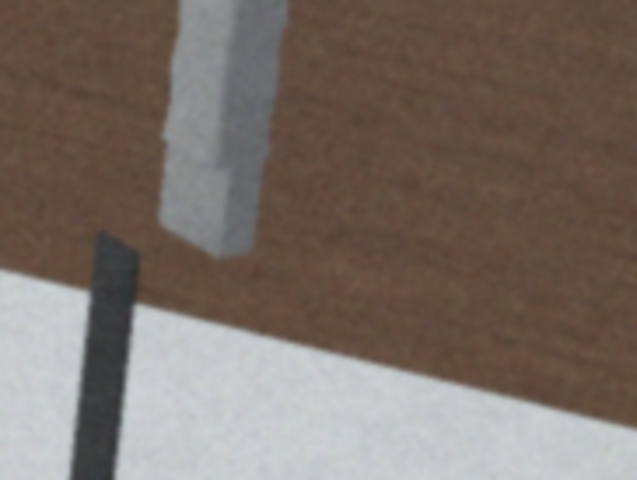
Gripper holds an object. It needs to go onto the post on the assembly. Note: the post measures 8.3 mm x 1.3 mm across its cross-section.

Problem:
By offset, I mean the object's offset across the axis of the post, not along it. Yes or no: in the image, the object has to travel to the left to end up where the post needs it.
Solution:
Yes
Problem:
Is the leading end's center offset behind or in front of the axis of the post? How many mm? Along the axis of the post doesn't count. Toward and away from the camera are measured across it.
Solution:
4.5 mm behind
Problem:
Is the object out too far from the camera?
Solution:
Yes
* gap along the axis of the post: 0.1 mm
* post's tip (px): [119, 242]
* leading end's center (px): [204, 237]
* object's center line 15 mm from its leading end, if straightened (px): [217, 131]
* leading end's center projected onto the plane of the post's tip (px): [204, 238]
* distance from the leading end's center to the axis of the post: 11.8 mm
